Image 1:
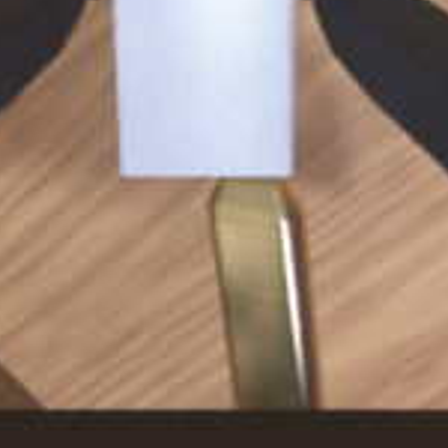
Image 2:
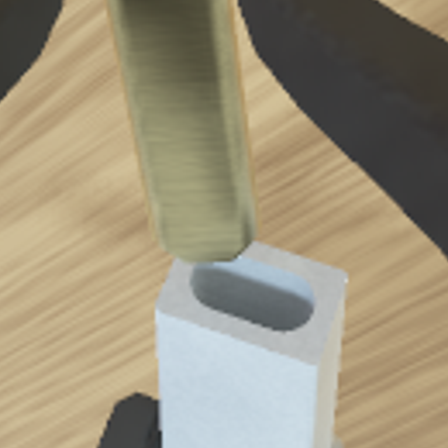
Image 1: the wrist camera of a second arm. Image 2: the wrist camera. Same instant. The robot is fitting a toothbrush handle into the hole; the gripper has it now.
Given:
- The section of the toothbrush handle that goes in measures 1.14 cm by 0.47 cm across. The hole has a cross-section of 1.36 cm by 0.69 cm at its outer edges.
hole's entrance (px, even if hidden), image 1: [207, 141]
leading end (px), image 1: [251, 174]
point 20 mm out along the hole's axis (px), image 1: [209, 286]
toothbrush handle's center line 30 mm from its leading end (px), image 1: [276, 381]
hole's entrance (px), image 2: [252, 290]
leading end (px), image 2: [210, 251]
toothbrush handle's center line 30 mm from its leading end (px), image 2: [178, 60]
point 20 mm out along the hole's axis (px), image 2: [254, 177]
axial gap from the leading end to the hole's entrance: 4.5 mm
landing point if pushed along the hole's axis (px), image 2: [210, 274]
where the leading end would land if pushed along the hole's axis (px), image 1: [252, 141]
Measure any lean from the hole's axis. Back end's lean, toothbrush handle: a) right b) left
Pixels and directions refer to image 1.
a
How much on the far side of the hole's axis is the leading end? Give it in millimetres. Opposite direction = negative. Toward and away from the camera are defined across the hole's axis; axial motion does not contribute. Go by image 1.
0.1
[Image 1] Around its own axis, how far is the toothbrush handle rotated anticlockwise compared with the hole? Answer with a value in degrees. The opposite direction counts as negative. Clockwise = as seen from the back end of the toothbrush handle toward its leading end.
22
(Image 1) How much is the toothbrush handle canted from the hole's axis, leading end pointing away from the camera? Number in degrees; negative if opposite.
0
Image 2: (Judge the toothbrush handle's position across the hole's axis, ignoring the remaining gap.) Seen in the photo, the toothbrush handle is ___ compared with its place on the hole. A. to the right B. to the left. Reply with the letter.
B
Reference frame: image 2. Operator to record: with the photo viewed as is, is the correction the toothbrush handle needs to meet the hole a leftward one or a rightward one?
Rightward
